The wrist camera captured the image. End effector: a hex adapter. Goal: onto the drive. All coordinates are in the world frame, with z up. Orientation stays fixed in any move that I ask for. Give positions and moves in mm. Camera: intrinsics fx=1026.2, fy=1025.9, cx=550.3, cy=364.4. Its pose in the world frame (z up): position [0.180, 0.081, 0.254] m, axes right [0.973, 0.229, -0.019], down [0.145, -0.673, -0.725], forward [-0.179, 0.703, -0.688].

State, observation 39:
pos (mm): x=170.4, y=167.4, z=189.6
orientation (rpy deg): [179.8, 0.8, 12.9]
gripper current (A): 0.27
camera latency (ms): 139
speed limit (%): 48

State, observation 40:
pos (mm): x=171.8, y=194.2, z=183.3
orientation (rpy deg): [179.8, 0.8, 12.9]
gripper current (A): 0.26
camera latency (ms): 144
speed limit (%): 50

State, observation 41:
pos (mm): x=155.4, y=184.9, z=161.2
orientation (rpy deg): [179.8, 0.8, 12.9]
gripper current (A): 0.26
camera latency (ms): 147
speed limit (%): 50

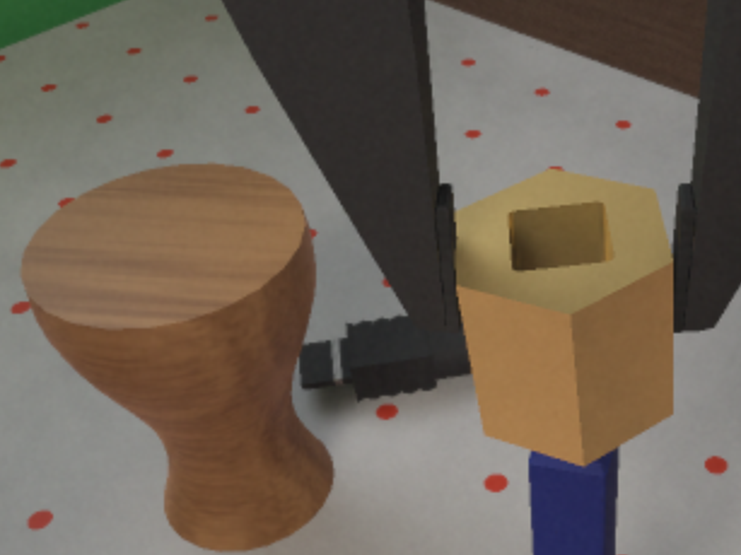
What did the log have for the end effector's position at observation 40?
x=171.8, y=194.2, z=183.3

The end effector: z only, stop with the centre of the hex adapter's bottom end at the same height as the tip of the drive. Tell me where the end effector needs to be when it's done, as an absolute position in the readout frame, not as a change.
x=155.4, y=184.9, z=149.0
